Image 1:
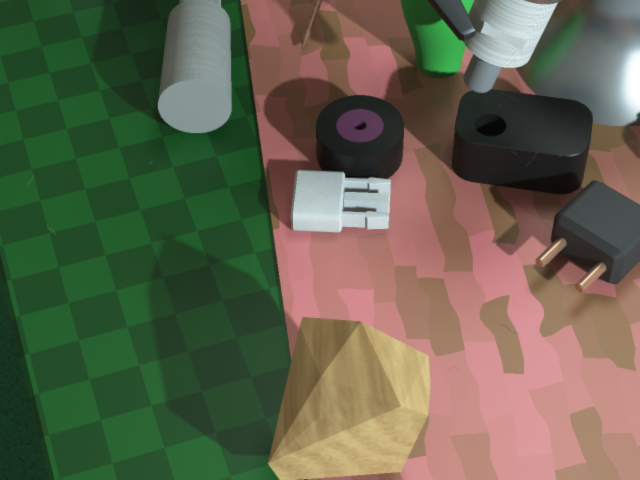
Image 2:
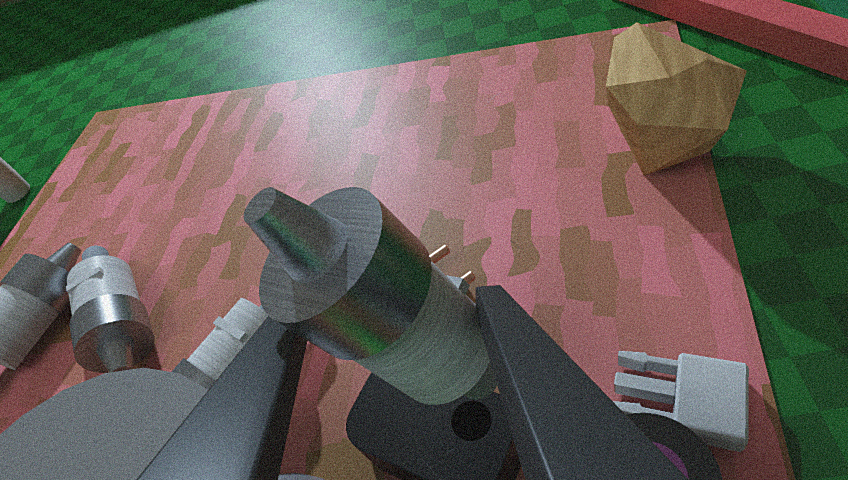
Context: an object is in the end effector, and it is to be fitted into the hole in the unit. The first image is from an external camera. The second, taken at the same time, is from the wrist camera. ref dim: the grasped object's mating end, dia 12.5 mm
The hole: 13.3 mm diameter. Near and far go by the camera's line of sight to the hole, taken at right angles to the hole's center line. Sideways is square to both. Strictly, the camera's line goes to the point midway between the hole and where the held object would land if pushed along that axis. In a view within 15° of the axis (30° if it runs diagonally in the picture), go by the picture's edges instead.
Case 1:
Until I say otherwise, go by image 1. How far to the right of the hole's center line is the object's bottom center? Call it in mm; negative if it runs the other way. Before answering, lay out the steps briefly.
Bottom at [476, 83], hole at [490, 125]
Gap along the axis ≈ 26.6 mm
Pushed straight in, it lands at [472, 130]
Its miss has a component of 17.4 px left
Scale that way ≈ 2.42 px/mm
Offset = 17.4 / 2.42 = 7.2 mm
Answer: -7.2

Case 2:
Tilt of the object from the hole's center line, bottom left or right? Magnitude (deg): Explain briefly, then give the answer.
Bottom at [476, 83]
30 mm back along its center line: [504, 24]
If it were straight, that would be at [482, 25]
The difference has a component of 21.8 px right
At about 2.62 px/mm, that's 21.8 / 2.62 = 8.3 mm
Its upper end leans asin(8.3 / 30) = 16° that way, so its bottom points left
Answer: 16 degrees left

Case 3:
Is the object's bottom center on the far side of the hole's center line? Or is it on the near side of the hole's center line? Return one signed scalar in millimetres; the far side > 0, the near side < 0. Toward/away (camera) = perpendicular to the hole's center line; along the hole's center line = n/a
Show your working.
Image 1: bottom at [476, 83], hole at [490, 125]
Image 2: bottom at [481, 379], hole at [471, 420]
Let g be the gap along the axis, d the offset away from image 1's camera, and s the offset to the right in image 1
s ≈ -7.2 mm
In image 1 it looks 15.9 mm out along the axis: 0.71 g + 0.7 d + 0.01 s = 15.9
In image 2 it looks 8.2 mm out along the axis: 0.39 g - 0.62 d + 0.68 s = 8.2
Solving: g = 26.7 mm, d = -4.3 mm
Answer: -4.3

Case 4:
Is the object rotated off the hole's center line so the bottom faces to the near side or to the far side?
near side
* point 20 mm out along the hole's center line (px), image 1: [494, 89]
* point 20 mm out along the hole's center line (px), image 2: [457, 395]
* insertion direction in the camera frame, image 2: [0.26, 0.61, 0.75]
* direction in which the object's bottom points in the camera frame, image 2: [0.54, 0.53, 0.65]
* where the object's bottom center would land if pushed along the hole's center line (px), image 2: [496, 414]

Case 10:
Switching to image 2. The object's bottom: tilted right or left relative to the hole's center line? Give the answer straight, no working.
right
